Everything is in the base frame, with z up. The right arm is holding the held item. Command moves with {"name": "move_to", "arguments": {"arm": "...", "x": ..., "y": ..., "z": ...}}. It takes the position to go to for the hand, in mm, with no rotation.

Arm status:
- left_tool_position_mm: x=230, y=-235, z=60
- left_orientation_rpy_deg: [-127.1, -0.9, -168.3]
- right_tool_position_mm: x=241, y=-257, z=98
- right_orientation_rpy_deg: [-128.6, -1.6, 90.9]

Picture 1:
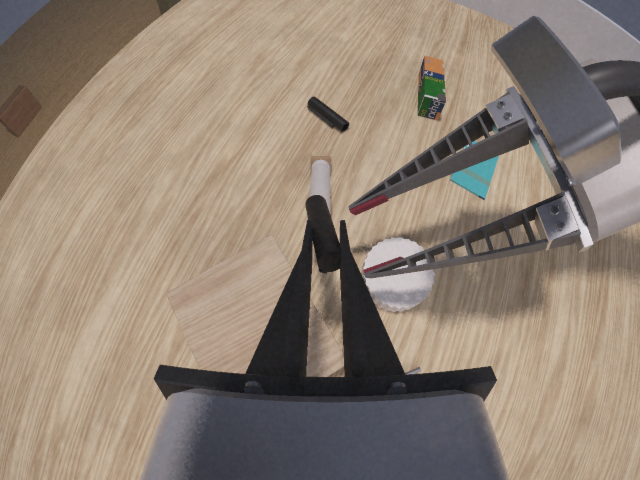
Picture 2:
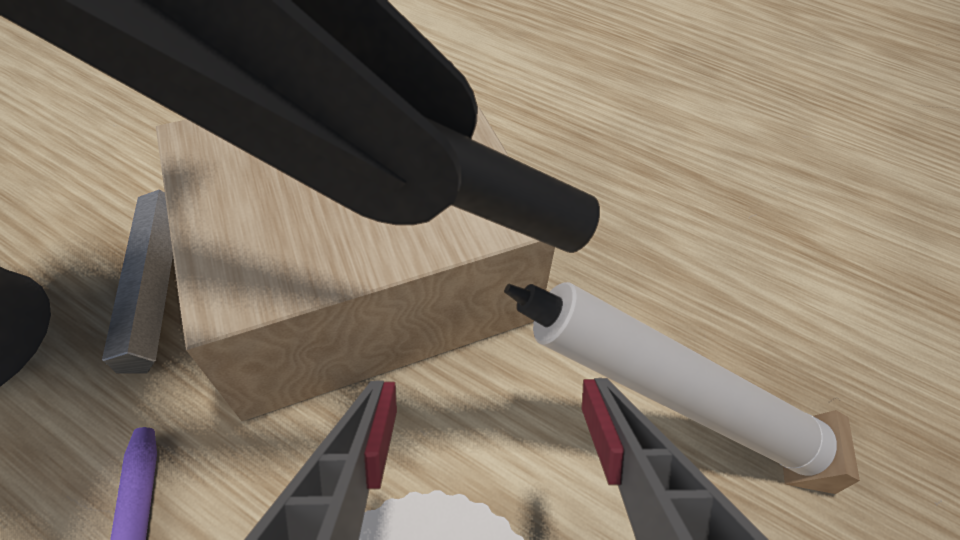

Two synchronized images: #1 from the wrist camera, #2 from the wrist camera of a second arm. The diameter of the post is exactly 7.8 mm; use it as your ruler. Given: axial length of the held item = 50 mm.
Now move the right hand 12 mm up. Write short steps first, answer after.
Now at x=241, y=-257, z=98
Move by x=0, y=0, z=12
x: 241 + 0 = 241
y: -257 + 0 = -257
z: 98 + 12 = 110
Answer: {"name": "move_to", "arguments": {"arm": "right", "x": 241, "y": -257, "z": 110}}
